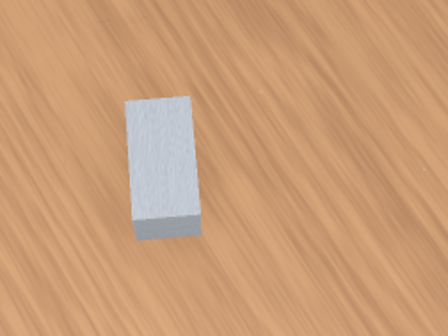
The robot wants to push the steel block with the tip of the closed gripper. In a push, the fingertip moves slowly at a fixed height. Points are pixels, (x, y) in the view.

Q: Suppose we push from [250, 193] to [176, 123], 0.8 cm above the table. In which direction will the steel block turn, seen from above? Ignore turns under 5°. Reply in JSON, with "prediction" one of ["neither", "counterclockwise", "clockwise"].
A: {"prediction": "counterclockwise"}
